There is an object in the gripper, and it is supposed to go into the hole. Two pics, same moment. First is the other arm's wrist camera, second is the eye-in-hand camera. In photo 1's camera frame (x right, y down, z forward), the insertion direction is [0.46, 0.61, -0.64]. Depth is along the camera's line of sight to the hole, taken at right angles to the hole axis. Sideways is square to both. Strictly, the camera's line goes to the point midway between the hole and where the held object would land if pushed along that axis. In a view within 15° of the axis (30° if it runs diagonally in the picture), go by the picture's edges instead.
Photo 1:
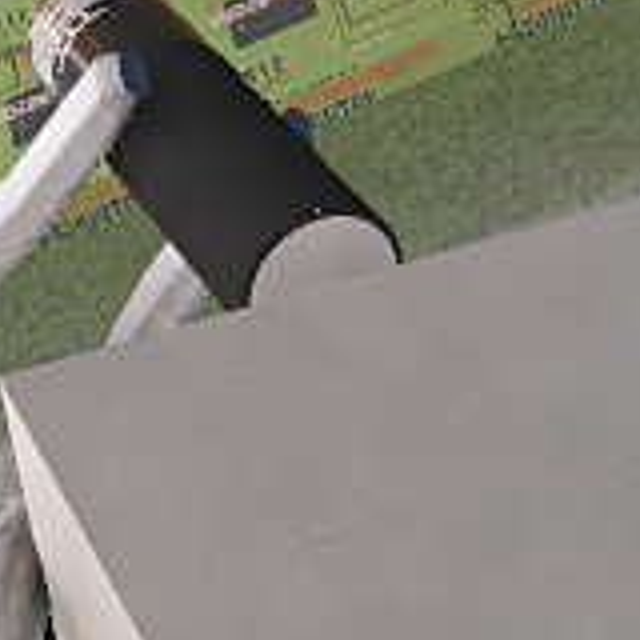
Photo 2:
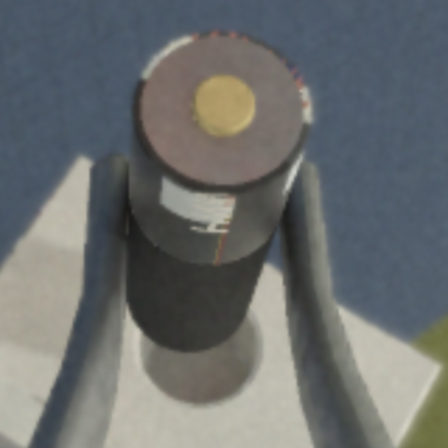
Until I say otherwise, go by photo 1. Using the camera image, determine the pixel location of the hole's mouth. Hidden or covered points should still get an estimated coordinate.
(410, 427)

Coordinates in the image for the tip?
(324, 290)

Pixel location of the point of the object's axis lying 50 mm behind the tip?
(99, 37)

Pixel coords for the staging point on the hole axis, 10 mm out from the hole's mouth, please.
(352, 354)

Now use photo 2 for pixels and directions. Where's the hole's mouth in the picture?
(198, 344)

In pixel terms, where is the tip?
(187, 292)

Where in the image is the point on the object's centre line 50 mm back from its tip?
(222, 108)

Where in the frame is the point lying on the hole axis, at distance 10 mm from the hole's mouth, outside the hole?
(201, 321)

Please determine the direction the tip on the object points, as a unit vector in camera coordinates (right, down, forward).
[-0.04, 0.37, 0.93]

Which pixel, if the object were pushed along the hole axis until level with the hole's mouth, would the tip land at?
(183, 340)

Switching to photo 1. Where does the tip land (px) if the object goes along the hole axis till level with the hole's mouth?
(434, 427)

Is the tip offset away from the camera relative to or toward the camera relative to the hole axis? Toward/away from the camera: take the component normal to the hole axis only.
Away

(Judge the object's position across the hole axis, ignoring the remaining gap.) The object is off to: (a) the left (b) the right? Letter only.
b

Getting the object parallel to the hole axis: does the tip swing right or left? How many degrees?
Left, 2 deg

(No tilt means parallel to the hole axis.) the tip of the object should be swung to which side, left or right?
left
